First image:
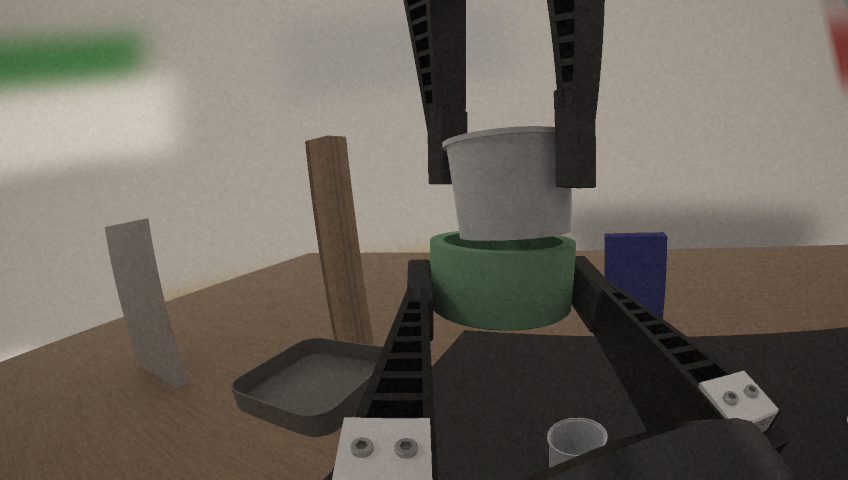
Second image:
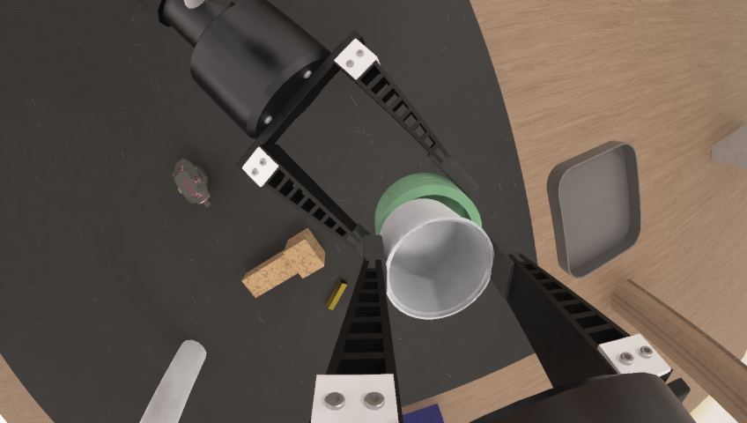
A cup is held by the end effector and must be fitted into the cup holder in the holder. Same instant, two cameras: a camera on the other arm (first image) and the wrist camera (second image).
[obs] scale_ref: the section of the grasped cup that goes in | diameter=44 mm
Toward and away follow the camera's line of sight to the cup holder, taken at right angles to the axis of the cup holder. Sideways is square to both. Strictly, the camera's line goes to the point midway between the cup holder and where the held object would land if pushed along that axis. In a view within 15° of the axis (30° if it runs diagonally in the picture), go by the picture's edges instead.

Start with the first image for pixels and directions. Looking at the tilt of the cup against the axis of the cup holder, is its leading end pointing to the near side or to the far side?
Near side
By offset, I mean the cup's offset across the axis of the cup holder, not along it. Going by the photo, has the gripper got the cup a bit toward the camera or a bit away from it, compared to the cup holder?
A bit toward the camera, 4.6 mm.
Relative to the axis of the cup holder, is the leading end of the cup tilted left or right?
Right
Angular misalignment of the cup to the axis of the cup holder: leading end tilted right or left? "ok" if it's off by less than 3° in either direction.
Right
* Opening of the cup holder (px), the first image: (503, 239)
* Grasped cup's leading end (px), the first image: (515, 233)
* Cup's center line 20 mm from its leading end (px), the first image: (511, 182)
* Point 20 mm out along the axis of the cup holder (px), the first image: (503, 189)
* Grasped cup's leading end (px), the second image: (420, 238)
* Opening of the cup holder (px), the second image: (430, 237)
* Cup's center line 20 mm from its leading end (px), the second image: (430, 255)
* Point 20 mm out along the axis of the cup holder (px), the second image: (438, 254)
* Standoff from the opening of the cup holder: 3.1 mm
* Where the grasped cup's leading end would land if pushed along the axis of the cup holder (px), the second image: (419, 235)
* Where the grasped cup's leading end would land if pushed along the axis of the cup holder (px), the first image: (515, 241)
